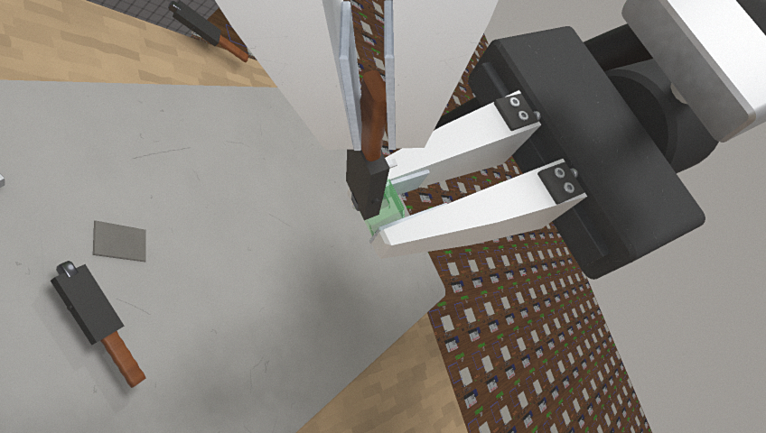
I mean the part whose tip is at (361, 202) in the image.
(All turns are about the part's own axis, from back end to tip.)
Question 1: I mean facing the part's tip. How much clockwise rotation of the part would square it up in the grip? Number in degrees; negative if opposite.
-24

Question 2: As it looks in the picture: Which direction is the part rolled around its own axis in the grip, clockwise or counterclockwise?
Counterclockwise

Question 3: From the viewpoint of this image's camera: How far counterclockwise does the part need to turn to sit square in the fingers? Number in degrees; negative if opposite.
-24

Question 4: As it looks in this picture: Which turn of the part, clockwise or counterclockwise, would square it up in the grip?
Clockwise
